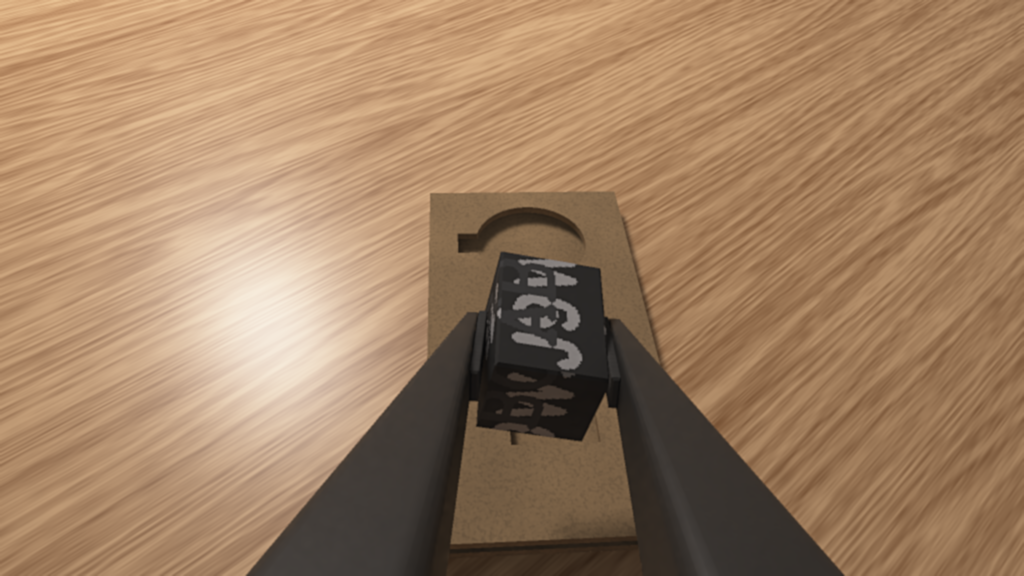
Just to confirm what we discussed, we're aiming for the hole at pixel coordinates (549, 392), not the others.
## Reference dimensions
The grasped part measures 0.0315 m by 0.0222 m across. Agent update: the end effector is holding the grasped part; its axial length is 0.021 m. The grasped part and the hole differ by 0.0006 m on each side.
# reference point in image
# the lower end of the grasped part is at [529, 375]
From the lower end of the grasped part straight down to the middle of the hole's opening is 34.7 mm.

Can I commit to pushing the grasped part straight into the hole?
Not yet. Tilt the grasped part's top 9.4° left, pivoting on its bottom. Turn it 5.3° counterclockwise, as seen from its top. Move the grasped part 5.3 mm right and 22.2 mm away from the camera. Then slide it straight in.
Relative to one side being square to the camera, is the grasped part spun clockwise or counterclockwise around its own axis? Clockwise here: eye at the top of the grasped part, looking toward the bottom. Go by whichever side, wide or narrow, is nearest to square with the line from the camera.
Counterclockwise
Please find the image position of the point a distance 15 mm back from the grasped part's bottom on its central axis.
[545, 331]
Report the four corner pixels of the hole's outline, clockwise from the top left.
[503, 347], [583, 345], [600, 441], [510, 445]
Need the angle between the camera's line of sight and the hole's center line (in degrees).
36.9°
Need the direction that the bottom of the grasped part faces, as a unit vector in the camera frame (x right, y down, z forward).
[-0.20, 0.69, 0.69]
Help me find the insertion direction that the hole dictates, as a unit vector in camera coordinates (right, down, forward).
[-0.04, 0.70, 0.71]
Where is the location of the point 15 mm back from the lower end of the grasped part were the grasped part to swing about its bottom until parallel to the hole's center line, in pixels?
[533, 330]
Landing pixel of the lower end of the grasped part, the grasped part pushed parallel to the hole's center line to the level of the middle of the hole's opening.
[521, 459]
